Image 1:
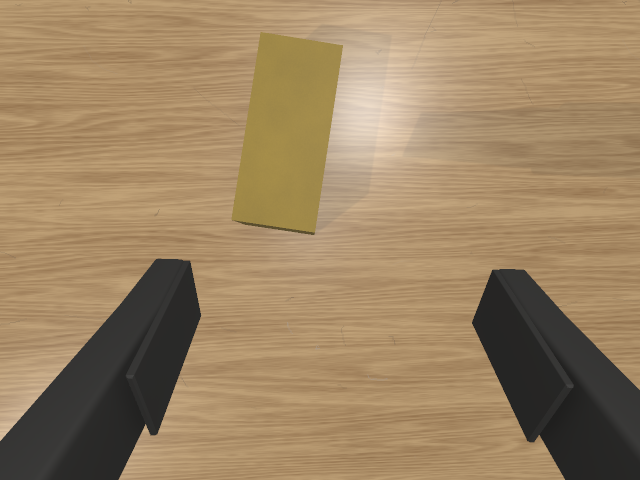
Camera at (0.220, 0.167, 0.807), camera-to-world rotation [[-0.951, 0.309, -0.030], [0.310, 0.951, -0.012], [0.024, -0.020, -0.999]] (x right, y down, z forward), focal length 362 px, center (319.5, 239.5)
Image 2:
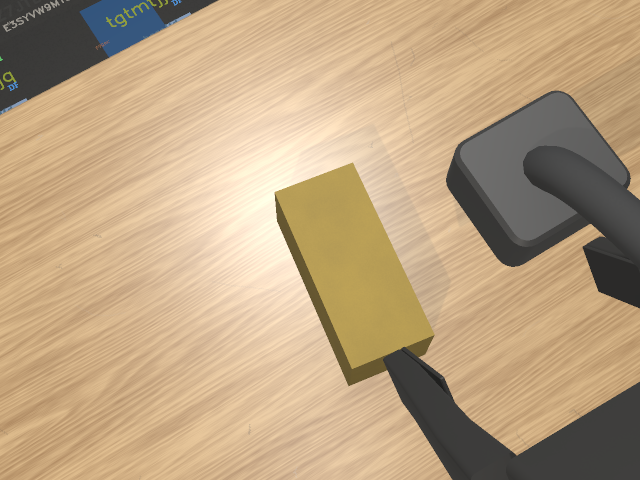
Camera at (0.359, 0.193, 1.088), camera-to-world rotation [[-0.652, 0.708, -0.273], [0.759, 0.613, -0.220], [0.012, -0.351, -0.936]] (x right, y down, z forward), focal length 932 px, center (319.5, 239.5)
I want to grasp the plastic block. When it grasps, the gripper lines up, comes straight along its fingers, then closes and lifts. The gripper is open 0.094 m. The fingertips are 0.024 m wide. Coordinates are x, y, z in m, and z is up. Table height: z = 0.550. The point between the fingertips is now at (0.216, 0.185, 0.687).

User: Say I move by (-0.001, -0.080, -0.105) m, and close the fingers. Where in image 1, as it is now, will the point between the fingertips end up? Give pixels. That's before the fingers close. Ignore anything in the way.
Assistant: (287, 148)

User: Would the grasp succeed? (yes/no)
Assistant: yes
